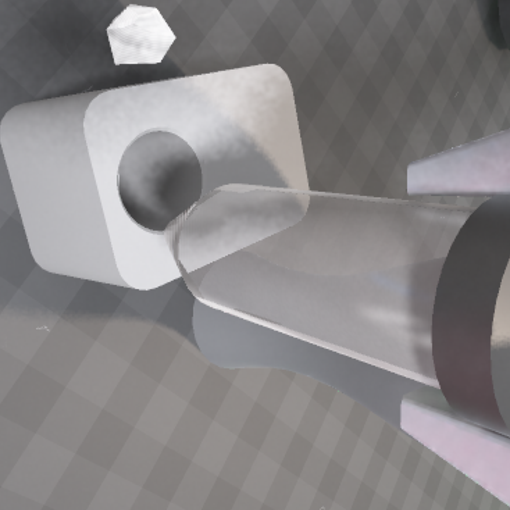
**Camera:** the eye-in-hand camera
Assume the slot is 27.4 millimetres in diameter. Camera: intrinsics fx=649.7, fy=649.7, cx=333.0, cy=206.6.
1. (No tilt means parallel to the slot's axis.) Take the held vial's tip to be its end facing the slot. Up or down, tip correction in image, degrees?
Down 3.3°
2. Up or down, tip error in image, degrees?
Up 3.3°
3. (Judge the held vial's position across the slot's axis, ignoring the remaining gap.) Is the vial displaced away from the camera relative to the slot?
No
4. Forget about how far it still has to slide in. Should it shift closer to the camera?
No
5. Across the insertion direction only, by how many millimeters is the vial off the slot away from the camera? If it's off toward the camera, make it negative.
-11.0 mm
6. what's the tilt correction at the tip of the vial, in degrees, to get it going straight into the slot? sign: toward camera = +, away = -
+7.1°
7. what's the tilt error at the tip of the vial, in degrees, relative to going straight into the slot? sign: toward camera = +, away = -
-7.1°
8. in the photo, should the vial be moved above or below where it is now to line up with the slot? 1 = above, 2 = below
1
